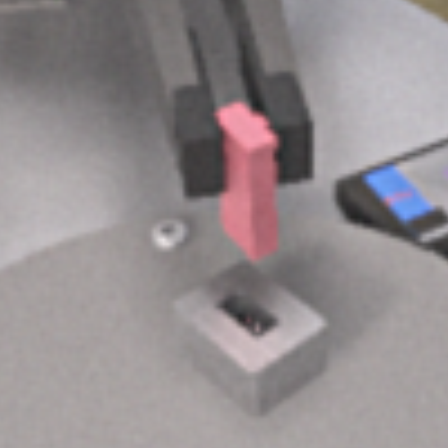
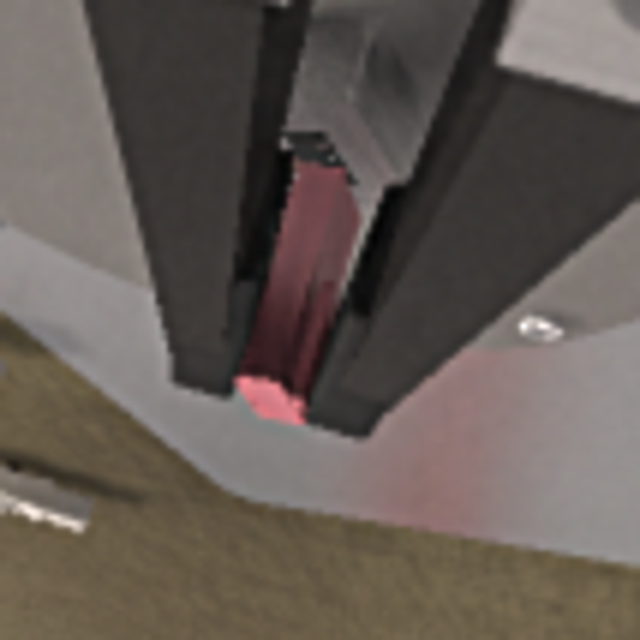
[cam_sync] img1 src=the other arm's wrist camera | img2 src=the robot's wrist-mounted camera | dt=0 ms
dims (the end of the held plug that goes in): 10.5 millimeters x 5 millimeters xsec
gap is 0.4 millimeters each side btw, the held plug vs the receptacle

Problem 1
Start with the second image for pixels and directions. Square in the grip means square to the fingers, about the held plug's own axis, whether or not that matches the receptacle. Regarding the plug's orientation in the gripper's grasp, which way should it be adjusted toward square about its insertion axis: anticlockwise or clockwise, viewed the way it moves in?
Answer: Clockwise
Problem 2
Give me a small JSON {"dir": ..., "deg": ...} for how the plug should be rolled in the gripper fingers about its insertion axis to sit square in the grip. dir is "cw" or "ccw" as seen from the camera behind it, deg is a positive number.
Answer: {"dir": "cw", "deg": 21}
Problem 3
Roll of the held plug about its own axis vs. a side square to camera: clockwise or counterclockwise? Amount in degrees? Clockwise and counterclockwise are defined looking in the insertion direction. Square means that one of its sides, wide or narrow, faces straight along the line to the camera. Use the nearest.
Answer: Can't tell exactly from this view: probably between 10° counterclockwise and 40° counterclockwise. A closer look or another angle would help.
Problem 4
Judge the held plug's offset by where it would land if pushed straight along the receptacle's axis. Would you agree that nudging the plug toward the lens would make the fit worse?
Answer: Yes
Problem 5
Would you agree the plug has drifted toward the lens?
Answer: Yes
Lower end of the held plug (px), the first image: (250, 240)
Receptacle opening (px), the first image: (248, 313)
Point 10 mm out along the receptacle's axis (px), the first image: (245, 271)
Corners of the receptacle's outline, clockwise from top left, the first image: (215, 305), (240, 289), (282, 322), (256, 339)
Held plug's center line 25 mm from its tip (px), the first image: (243, 127)
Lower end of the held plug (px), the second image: (332, 190)
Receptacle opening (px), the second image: (319, 158)
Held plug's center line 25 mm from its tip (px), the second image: (269, 397)
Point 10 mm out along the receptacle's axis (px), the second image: (296, 233)
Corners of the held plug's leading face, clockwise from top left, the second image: (299, 162), (344, 167), (363, 216), (321, 211)
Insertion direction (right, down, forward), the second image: [0.29, -0.92, 0.25]
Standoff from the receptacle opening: 8.2 mm
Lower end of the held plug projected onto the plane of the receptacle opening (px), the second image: (351, 125)
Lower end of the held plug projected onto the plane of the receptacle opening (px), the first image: (252, 274)
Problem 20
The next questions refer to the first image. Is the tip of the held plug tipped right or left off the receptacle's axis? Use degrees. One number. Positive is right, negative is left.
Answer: 0
